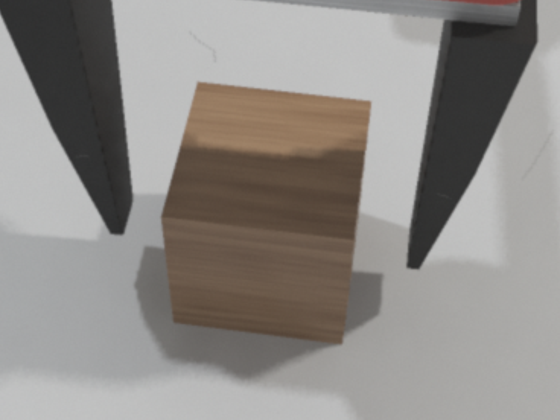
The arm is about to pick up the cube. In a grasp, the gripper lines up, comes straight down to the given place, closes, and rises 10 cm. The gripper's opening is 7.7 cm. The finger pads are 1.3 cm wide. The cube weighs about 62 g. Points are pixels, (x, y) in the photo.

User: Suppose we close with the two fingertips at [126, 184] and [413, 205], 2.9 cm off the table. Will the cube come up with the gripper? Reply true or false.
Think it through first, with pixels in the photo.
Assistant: Way in: clear.
The fingers overlap it by 1.8 cm from their tips.
Width at the pads: 4.7 cm
Once gripped, the pads press on it head-on.
Weight: about 62 g
Center of mass: [270, 214], 0.2 cm horizontally from the middle of where it's gripped
The pads can hold that.
Answer: true
